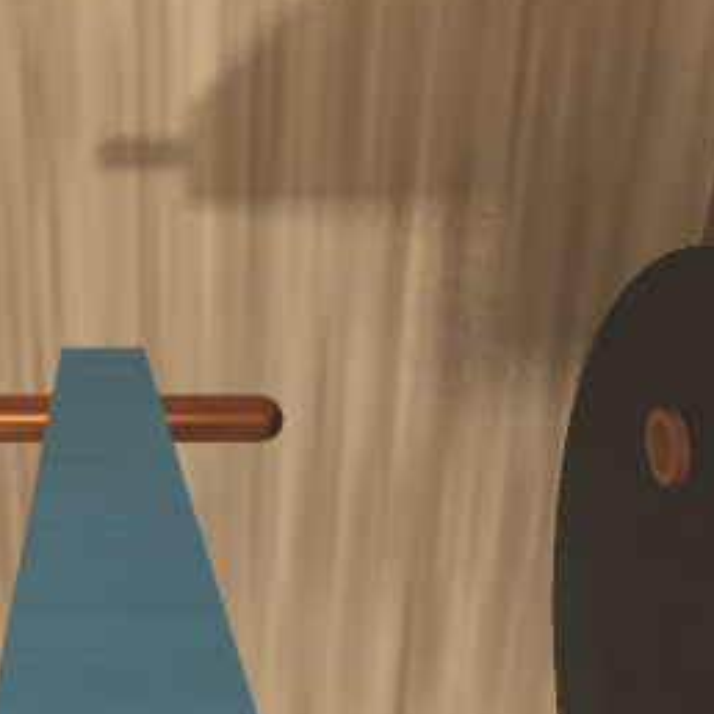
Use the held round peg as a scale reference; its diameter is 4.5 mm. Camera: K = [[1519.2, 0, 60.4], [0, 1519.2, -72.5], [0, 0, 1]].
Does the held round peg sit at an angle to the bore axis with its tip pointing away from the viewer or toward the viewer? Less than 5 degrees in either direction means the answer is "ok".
ok
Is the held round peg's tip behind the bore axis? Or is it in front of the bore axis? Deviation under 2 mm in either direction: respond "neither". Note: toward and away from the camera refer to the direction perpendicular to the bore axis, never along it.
neither
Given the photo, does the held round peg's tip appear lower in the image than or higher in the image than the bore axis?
higher
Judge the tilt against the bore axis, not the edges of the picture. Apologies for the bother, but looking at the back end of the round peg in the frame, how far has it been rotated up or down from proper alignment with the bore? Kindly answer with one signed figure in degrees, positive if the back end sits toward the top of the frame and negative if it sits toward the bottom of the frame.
-2°
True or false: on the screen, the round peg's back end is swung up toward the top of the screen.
False
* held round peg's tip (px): [282, 418]
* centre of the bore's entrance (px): [661, 447]
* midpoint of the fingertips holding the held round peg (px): [101, 402]
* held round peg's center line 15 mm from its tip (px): [130, 418]
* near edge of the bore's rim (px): [670, 447]
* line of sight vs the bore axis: 68 degrees
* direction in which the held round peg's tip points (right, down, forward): [1.00, 0.00, 0.00]
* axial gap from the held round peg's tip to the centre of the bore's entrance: 38.0 mm
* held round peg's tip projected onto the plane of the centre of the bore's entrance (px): [664, 429]
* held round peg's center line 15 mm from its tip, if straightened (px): [131, 414]
